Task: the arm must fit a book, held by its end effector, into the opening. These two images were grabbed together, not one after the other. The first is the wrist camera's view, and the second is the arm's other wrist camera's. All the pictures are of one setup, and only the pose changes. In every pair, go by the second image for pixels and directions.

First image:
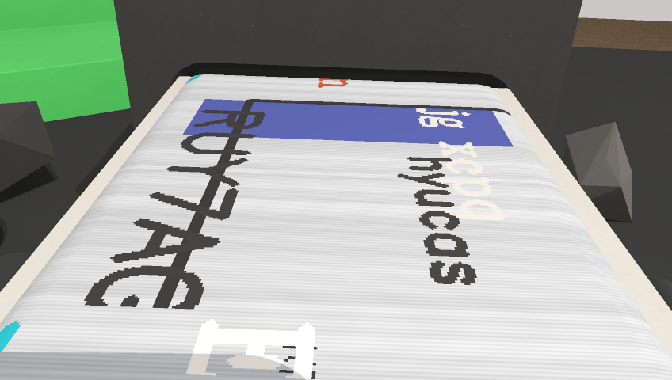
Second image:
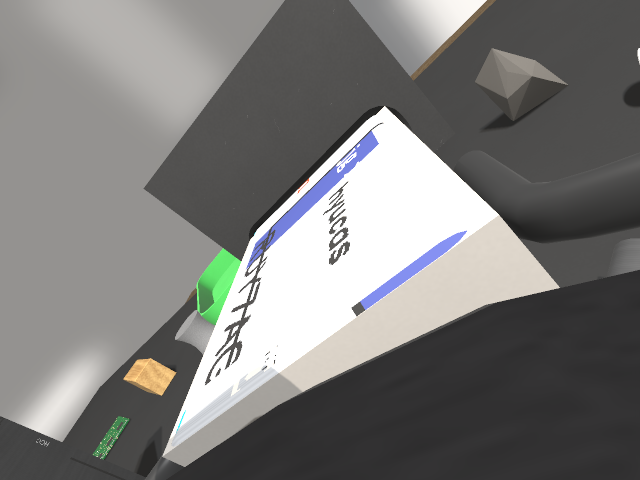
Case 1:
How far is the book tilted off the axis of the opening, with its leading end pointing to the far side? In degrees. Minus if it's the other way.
0
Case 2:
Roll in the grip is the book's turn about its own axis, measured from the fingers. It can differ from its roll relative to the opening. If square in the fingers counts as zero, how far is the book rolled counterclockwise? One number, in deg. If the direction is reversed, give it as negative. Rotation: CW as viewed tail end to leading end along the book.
0
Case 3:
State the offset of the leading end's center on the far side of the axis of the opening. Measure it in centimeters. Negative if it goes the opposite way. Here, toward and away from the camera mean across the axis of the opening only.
0.00
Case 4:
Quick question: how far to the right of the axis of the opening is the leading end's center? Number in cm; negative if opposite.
0.00
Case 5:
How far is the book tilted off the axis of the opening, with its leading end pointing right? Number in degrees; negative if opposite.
0
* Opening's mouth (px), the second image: [324, 193]
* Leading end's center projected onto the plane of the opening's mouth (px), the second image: [324, 193]

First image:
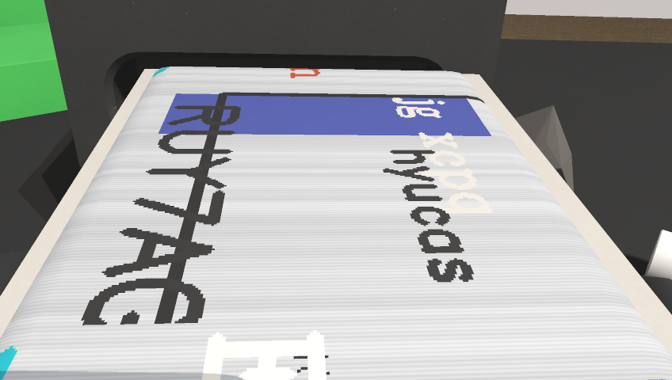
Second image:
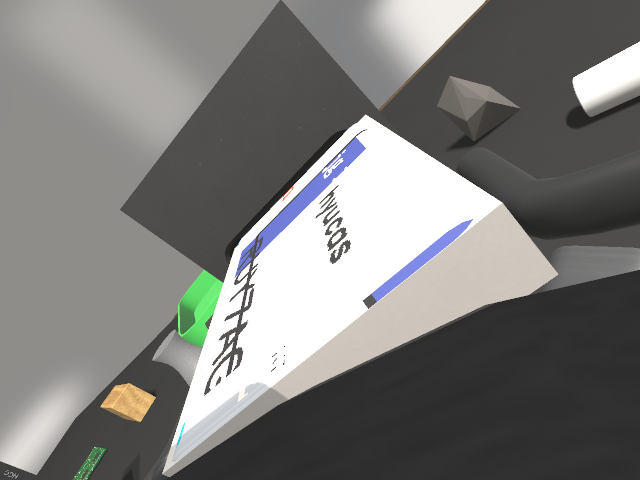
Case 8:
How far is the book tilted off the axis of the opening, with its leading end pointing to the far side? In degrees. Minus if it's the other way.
-1
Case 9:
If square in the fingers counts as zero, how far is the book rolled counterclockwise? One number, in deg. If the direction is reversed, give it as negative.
-1
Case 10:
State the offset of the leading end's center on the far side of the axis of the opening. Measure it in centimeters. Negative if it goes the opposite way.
-0.57
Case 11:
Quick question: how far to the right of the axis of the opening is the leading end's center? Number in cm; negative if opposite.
0.44
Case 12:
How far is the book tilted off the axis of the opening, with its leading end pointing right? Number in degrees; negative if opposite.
-3
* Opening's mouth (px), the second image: [296, 211]
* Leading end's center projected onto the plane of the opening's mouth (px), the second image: [308, 198]

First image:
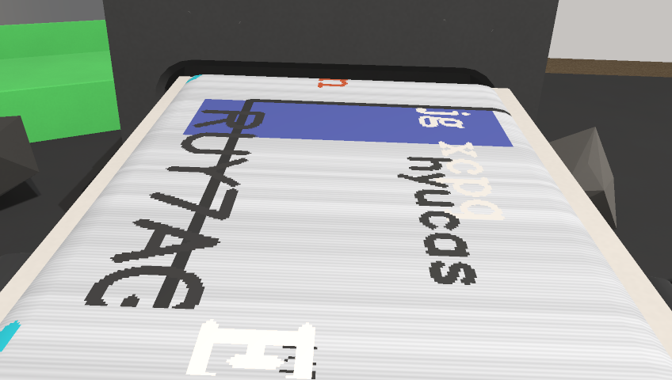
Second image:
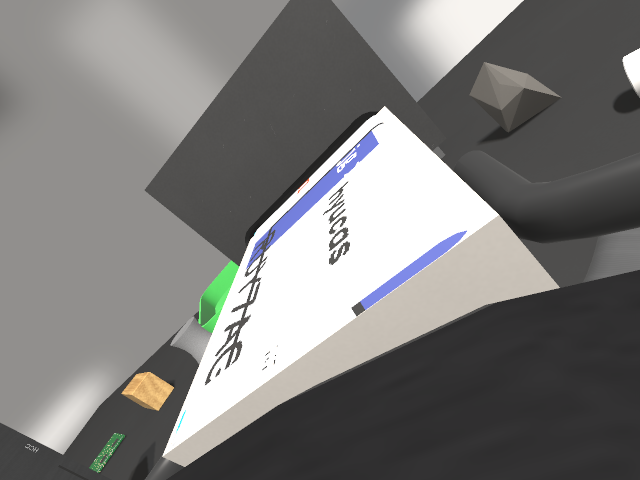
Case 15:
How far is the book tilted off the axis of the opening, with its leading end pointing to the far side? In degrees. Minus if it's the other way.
-4
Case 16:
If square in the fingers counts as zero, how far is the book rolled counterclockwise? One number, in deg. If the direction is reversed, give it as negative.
0
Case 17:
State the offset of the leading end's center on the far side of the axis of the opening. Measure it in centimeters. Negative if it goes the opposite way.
-0.22
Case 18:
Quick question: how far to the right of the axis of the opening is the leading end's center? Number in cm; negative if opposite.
0.19
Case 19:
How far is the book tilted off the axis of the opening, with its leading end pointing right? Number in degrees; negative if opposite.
-2
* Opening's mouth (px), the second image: [318, 197]
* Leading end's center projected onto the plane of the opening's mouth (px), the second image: [324, 192]

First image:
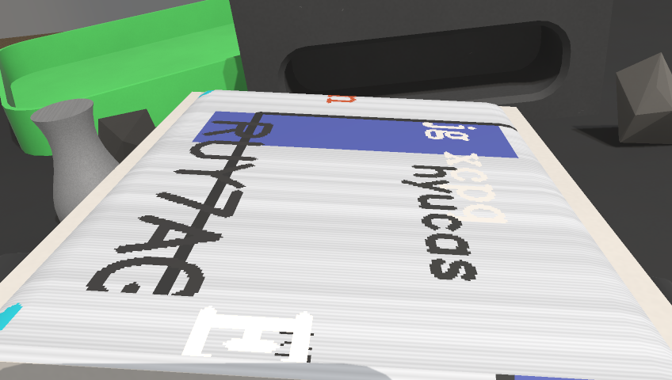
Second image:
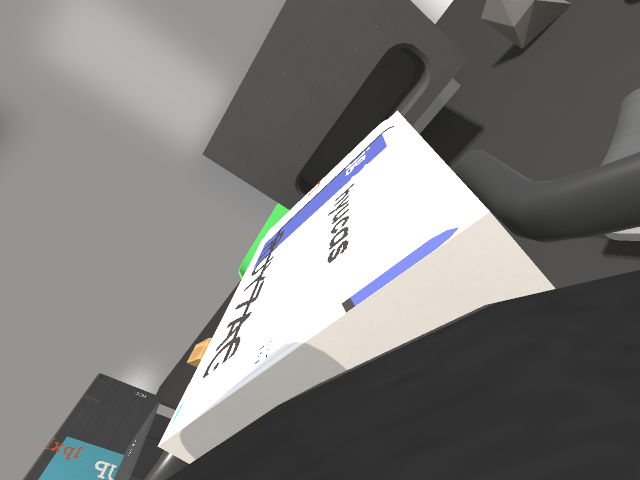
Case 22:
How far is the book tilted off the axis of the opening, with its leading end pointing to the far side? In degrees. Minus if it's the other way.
3
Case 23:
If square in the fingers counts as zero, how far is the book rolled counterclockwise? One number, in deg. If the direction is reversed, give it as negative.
0
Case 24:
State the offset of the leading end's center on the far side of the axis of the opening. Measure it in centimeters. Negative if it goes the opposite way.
1.42
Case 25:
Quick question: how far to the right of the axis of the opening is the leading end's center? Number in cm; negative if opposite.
-1.36
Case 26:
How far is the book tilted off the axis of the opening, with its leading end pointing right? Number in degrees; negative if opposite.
4
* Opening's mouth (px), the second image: [357, 134]
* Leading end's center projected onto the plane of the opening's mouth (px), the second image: [333, 172]

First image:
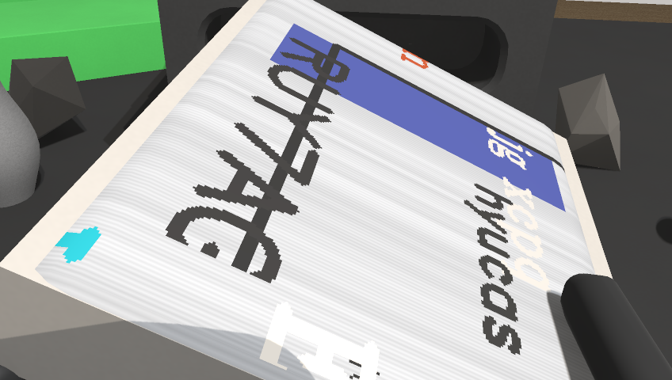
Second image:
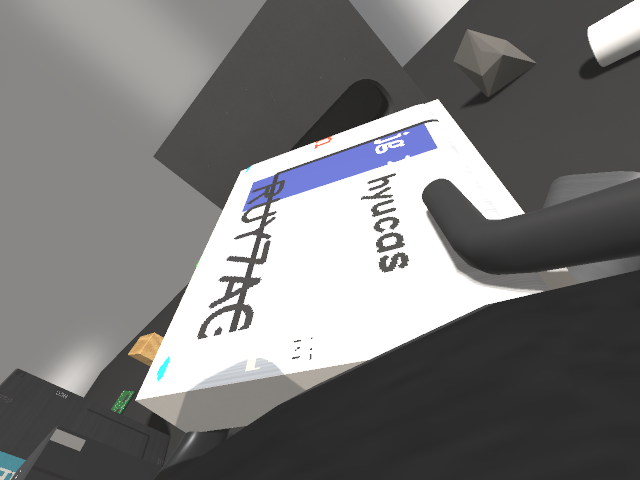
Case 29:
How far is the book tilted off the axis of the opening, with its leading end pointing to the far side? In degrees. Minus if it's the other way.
-9
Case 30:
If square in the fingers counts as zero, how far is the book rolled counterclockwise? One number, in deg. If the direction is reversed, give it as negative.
-24
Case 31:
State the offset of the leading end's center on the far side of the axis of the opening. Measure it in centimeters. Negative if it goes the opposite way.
-0.75
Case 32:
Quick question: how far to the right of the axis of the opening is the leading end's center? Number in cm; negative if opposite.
0.85
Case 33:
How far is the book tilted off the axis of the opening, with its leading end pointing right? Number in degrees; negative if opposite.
2
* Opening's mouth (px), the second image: [315, 160]
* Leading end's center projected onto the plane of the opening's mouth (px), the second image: [335, 141]

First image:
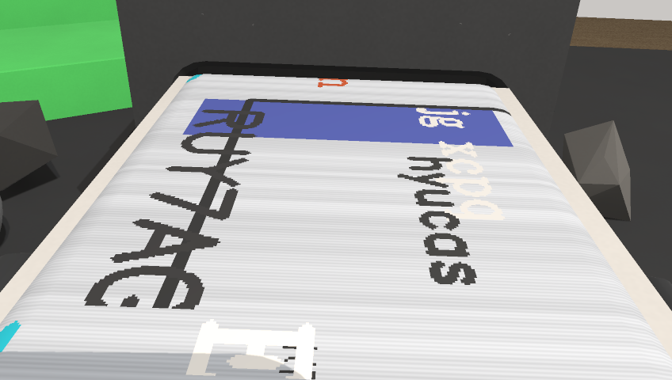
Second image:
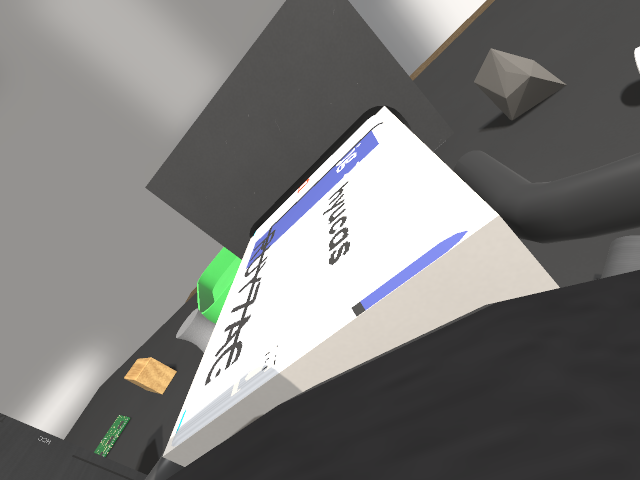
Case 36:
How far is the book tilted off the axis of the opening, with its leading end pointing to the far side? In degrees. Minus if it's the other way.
0
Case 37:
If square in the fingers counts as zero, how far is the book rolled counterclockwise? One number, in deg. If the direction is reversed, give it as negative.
0
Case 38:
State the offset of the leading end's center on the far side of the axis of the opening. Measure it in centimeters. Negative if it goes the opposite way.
-0.01
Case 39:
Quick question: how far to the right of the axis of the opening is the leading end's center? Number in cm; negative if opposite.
-0.01
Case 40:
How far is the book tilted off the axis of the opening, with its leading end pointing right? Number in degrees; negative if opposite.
0
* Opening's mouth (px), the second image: [324, 192]
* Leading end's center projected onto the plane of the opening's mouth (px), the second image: [324, 192]
